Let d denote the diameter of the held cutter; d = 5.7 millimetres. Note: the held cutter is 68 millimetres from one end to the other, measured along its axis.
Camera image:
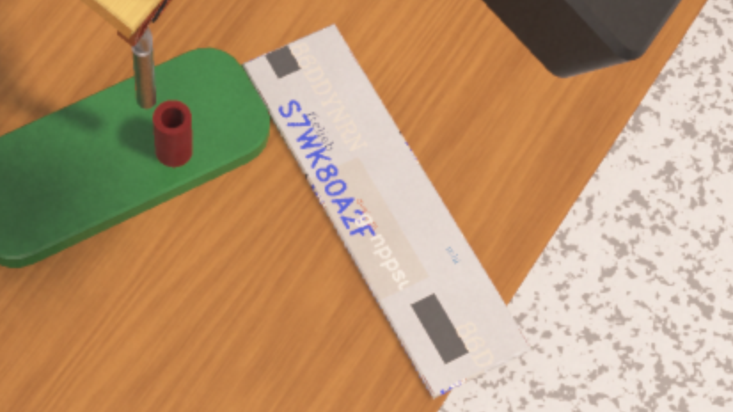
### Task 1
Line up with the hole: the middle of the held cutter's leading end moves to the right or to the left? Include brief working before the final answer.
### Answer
Bottom at (146, 100), hole at (172, 117)
Gap along the axis ≈ 8.7 mm
Pushed straight in, it lands at (147, 115)
Its miss has a component of 24.4 px to the left
Scale that way ≈ 3.53 px/mm
Offset = 24.4 / 3.53 = 6.9 mm
=> Right
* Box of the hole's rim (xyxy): [160, 106, 183, 127]
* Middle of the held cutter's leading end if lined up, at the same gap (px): (171, 102)
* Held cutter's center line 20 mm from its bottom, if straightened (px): (143, 65)
